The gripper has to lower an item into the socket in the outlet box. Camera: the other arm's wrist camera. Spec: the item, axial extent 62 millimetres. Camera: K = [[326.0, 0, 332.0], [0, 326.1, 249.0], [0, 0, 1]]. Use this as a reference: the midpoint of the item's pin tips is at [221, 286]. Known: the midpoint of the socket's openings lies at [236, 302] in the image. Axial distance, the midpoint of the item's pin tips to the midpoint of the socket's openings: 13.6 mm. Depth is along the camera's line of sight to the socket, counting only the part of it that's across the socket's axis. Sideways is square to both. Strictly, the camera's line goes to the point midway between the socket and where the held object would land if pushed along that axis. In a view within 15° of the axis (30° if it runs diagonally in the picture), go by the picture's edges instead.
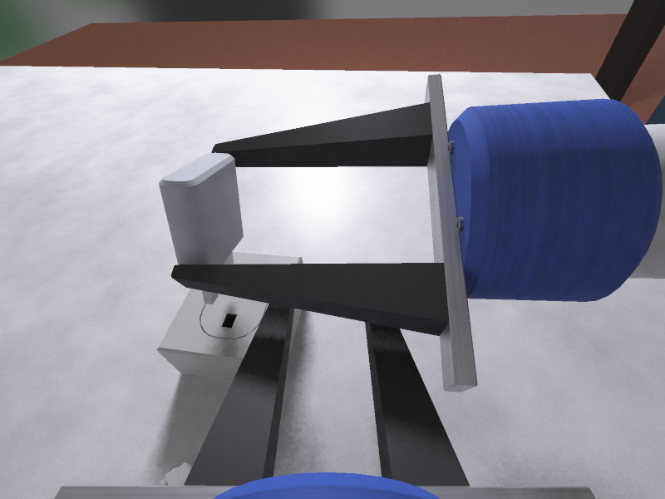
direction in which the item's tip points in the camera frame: [-0.03, 0.87, 0.50]
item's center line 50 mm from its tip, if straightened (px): [180, 212]
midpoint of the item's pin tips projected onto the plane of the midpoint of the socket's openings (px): [229, 301]

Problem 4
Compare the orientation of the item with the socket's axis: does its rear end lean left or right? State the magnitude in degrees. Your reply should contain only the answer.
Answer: right, 14.4 deg

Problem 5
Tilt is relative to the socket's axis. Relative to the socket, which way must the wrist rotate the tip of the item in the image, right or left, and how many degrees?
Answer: Right, 14.4 degrees

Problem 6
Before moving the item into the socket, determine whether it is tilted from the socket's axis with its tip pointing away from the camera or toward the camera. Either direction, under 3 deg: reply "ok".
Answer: toward

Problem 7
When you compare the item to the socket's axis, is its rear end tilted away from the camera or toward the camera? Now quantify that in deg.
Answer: away, 12.4 deg

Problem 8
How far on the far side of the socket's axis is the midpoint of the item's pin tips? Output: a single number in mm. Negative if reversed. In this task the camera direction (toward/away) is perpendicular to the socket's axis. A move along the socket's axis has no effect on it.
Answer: 3
